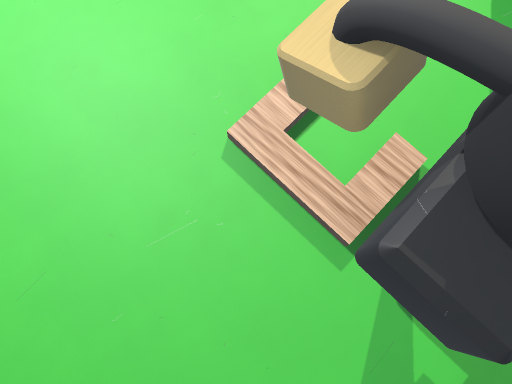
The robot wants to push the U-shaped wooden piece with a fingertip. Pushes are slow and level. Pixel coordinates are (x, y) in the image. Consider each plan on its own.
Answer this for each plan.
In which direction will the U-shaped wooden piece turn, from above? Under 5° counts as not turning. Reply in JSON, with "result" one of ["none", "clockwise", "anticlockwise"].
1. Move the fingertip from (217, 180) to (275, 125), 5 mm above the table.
{"result": "clockwise"}
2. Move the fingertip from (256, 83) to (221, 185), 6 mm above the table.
{"result": "anticlockwise"}
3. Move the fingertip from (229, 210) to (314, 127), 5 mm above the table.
{"result": "clockwise"}
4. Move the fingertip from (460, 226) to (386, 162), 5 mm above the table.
{"result": "anticlockwise"}
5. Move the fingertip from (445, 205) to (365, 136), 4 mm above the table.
{"result": "anticlockwise"}
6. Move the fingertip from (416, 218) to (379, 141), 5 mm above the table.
{"result": "anticlockwise"}
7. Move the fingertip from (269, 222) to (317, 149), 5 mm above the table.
{"result": "none"}
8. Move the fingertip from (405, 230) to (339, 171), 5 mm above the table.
{"result": "none"}
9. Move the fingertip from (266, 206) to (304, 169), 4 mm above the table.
{"result": "none"}
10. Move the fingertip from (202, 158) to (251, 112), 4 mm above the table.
{"result": "clockwise"}
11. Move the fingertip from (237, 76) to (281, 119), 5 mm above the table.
{"result": "none"}
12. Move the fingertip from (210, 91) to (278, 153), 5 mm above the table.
{"result": "anticlockwise"}
